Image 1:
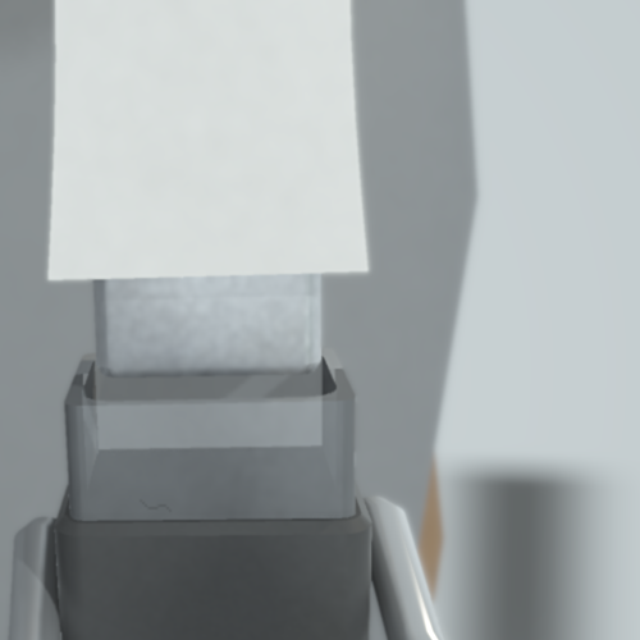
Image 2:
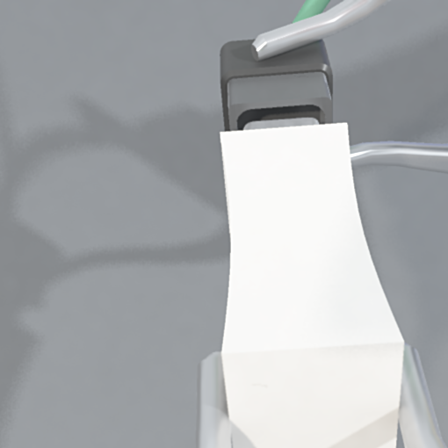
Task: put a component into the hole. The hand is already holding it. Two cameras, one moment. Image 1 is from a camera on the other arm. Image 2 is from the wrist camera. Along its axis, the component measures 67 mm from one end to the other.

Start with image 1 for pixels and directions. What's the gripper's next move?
It's lined up and straight, so push it straight in.
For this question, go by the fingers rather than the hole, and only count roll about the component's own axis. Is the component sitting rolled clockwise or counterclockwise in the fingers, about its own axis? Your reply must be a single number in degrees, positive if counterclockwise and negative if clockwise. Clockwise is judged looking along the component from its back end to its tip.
0.0
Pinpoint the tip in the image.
(207, 357)
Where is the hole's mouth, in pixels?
(207, 374)
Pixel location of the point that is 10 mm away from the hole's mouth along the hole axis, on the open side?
(205, 273)
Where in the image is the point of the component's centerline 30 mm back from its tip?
(201, 37)
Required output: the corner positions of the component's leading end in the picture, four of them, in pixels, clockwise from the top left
(111, 343), (303, 339), (316, 374), (100, 378)
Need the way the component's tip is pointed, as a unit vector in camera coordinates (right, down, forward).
[0.04, 0.97, 0.24]
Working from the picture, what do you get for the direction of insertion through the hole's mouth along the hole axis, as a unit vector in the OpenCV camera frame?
[0.05, 0.97, 0.25]
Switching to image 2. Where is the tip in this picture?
(282, 162)
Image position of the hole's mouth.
(282, 158)
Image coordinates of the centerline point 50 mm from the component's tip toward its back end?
(303, 332)
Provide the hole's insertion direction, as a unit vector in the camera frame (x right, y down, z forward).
[-0.02, -0.62, 0.78]
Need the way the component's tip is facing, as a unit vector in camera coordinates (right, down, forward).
[-0.01, -0.62, 0.79]
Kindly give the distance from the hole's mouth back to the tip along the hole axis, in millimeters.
1.6 mm
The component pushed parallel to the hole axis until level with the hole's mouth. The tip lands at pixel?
(282, 157)
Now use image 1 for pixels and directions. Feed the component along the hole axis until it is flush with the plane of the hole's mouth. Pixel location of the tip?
(207, 374)
